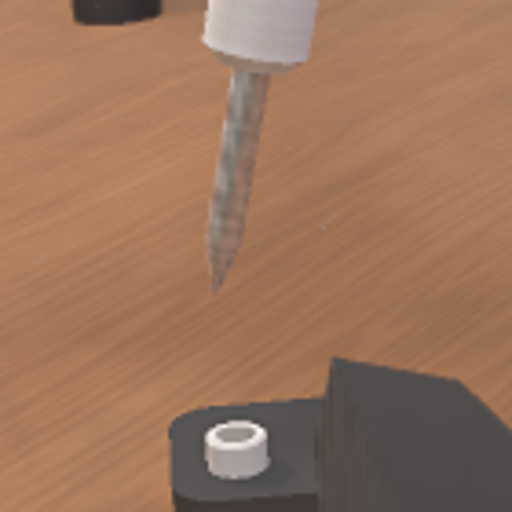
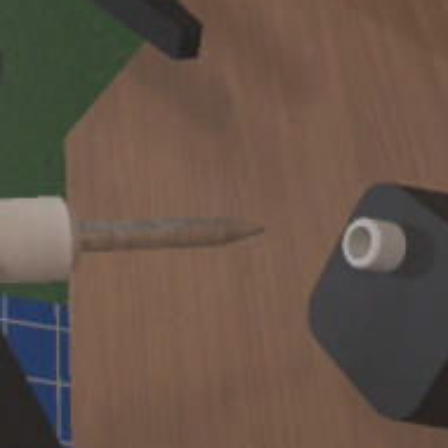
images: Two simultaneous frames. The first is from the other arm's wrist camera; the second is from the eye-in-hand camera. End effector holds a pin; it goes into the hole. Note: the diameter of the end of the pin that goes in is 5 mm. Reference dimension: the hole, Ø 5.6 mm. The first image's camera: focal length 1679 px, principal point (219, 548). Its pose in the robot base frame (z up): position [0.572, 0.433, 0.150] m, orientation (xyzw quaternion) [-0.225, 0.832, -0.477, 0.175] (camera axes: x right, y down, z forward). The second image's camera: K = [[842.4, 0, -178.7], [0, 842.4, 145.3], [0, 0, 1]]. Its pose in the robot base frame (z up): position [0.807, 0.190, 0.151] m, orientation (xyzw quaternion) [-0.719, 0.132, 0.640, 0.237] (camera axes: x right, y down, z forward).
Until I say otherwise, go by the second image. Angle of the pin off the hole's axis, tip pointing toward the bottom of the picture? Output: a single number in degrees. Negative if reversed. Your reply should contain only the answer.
-12.6

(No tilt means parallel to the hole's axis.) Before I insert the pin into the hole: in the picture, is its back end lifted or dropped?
Dropped

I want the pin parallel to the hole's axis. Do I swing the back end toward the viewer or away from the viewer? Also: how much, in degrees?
5.1 degrees toward

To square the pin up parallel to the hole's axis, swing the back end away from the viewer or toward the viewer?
Toward

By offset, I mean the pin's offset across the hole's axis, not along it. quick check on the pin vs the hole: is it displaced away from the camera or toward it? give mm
toward the camera, 4 mm

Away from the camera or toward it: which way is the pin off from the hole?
toward
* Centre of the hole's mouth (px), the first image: (235, 433)
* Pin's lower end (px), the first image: (214, 293)
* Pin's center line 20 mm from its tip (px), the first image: (238, 147)
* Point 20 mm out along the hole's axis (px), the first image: (225, 297)
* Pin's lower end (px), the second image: (264, 229)
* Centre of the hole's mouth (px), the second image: (359, 242)
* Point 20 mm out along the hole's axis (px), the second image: (245, 222)
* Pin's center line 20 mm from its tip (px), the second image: (139, 234)
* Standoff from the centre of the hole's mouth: 19 mm
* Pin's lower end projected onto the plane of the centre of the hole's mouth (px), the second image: (377, 248)
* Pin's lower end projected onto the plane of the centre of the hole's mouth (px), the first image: (225, 422)
